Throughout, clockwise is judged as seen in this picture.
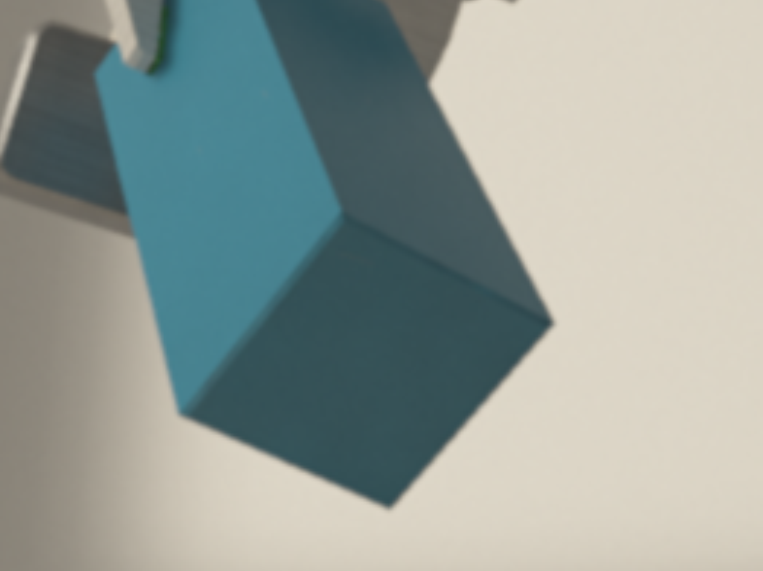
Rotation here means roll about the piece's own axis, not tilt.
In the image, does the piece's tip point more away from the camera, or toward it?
Toward

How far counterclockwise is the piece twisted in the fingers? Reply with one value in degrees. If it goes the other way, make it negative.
-9
